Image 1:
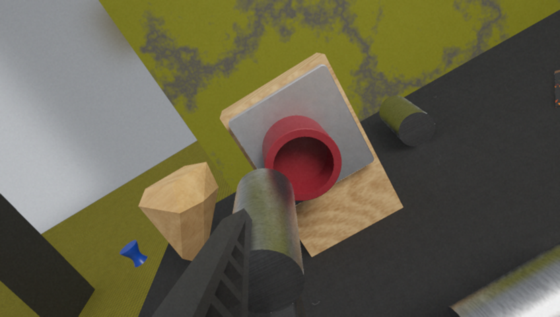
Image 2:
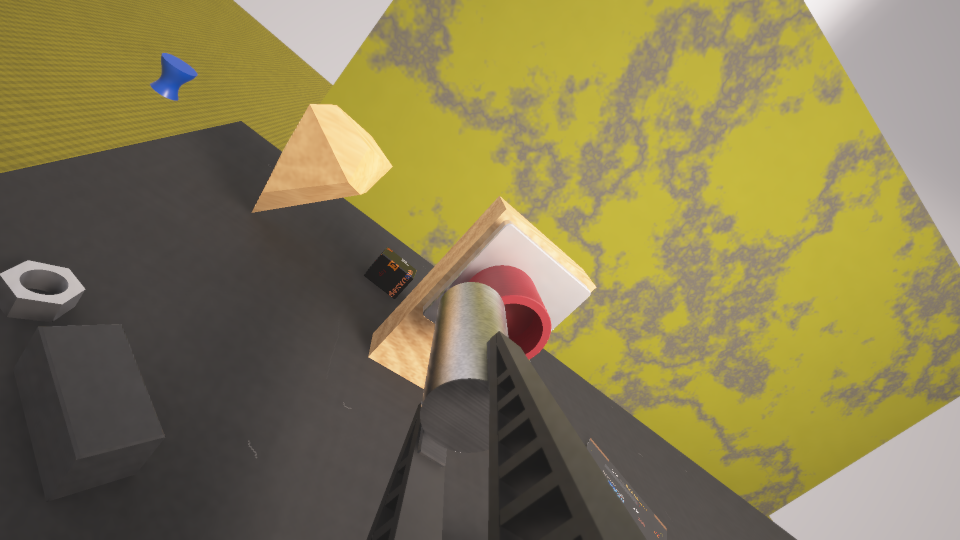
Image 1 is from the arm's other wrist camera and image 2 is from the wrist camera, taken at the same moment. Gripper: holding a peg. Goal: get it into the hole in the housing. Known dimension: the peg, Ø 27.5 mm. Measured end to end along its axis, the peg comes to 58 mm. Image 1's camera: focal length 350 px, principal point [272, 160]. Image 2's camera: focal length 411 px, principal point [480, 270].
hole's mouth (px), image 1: [303, 166]
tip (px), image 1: [265, 194]
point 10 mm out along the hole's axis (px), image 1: [307, 173]
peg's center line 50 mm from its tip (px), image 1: [263, 265]
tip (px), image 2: [471, 312]
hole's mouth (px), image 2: [509, 332]
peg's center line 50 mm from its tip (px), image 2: [469, 397]
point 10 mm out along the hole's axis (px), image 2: [513, 346]
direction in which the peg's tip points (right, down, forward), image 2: [-0.01, -0.41, 0.91]
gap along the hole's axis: 4.5 mm
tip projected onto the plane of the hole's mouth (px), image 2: [470, 306]
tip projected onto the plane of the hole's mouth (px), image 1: [264, 190]
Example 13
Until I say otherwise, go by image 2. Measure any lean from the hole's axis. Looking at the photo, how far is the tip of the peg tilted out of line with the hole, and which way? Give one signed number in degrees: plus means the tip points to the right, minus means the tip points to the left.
5.5°
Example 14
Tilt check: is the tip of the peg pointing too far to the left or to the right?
right
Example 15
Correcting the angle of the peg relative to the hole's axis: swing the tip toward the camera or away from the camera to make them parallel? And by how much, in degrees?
toward, 3.5 degrees
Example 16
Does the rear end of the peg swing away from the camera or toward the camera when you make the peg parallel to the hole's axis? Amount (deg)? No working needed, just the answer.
away, 3.5 degrees
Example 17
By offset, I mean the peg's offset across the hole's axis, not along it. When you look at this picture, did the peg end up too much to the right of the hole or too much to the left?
left
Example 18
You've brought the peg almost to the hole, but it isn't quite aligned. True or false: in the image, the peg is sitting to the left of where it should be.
True
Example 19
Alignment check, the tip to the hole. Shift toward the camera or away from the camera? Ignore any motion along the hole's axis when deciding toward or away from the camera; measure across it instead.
away
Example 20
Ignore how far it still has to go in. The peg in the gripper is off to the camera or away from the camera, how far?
To the camera, 18.0 mm.
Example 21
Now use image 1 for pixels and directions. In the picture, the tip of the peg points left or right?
right
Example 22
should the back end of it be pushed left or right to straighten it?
right
